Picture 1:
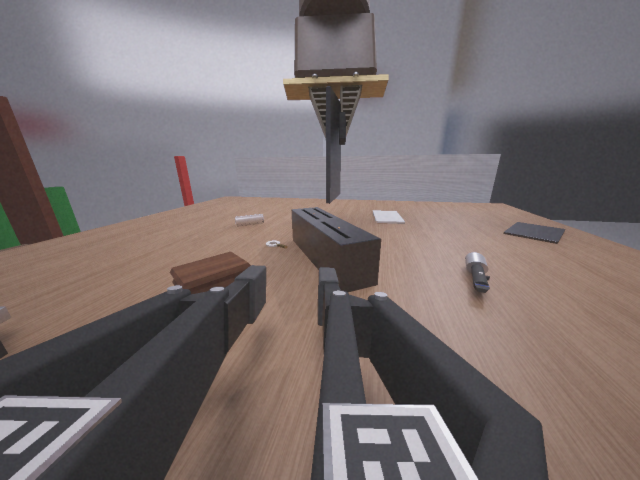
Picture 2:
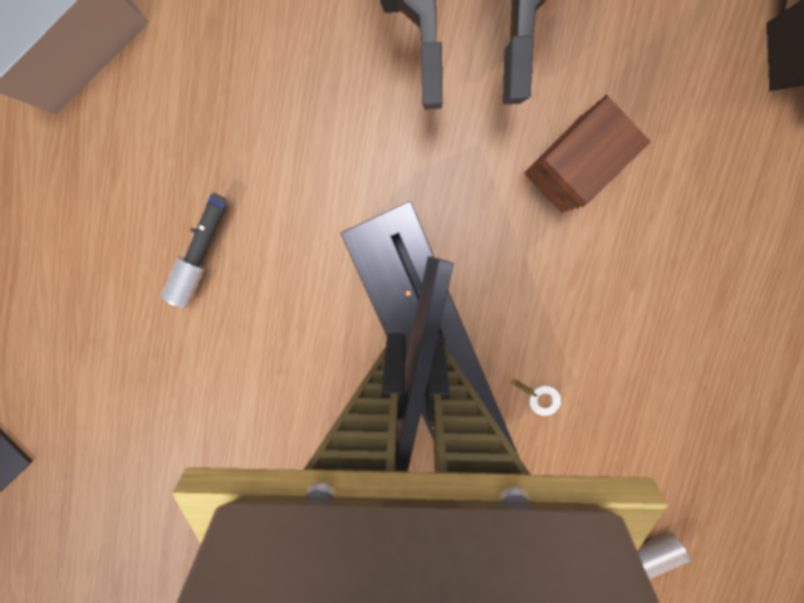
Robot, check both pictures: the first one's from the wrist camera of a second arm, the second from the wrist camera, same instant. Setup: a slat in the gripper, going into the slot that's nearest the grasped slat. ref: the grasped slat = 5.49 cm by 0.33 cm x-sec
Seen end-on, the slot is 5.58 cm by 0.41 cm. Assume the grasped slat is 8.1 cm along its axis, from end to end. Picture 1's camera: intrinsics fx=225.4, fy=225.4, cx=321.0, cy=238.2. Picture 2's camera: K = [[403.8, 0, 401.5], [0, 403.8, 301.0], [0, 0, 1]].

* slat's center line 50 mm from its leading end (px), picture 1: (334, 138)
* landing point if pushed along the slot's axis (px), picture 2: (417, 312)

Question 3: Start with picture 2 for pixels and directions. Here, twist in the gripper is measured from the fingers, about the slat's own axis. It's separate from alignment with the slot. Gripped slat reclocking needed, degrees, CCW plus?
+11°

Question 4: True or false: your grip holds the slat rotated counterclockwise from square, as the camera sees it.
False
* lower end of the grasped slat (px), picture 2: (417, 321)
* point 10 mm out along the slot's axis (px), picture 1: (333, 218)
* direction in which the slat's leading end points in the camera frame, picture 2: [0.03, -0.12, 0.99]
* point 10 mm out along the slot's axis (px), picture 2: (418, 290)
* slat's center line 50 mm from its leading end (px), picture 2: (418, 351)

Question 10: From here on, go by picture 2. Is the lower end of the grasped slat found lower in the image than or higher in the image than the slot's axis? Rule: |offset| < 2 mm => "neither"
lower

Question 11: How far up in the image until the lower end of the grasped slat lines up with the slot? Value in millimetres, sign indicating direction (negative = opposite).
11
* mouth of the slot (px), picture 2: (418, 288)

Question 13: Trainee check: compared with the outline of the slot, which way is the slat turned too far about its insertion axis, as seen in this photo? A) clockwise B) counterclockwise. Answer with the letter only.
A

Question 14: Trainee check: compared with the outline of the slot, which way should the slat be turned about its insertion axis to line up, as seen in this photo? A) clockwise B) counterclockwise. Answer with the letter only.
B
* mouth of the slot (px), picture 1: (333, 228)
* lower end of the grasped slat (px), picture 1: (334, 198)

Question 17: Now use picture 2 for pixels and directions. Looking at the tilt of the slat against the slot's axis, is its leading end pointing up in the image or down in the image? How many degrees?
0 degrees
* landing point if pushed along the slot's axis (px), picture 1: (333, 225)
